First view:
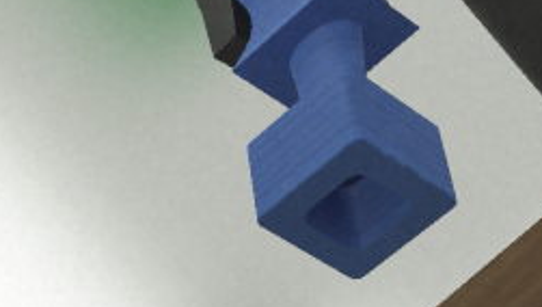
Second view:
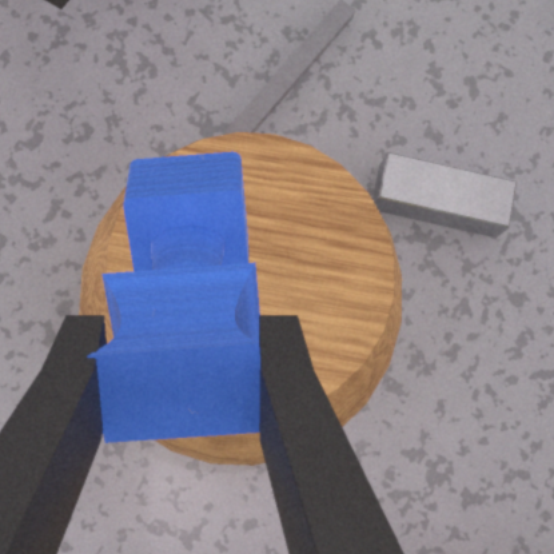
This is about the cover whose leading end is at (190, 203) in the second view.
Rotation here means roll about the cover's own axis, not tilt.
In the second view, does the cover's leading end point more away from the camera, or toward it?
away
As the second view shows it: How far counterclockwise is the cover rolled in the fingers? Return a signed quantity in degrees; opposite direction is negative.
5
